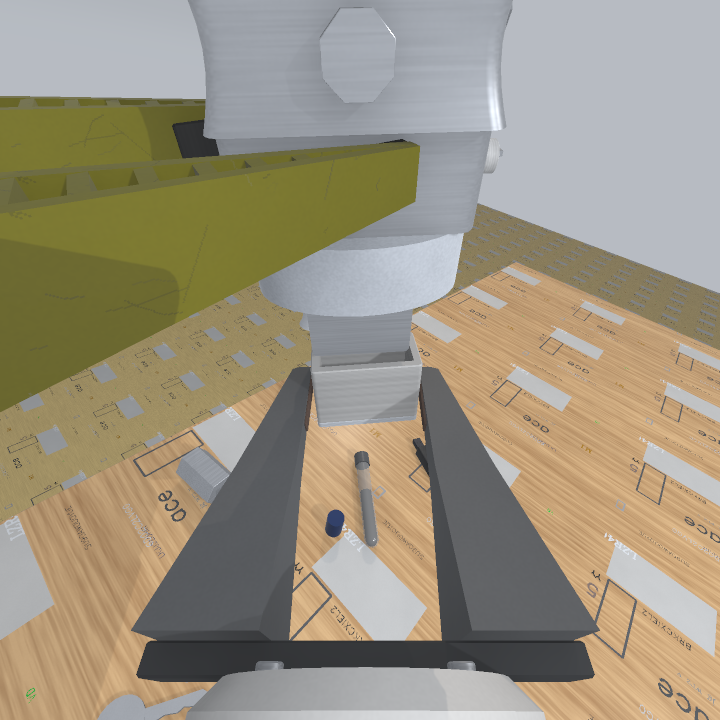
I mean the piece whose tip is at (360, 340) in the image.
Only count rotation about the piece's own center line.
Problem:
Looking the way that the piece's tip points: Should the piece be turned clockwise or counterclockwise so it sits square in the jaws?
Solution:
Counterclockwise

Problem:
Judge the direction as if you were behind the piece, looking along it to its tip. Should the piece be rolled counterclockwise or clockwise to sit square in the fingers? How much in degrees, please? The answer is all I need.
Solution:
Counterclockwise, 26 degrees

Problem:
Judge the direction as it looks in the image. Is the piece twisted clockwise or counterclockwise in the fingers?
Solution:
Clockwise

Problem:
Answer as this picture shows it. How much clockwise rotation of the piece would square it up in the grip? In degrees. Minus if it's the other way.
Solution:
-26
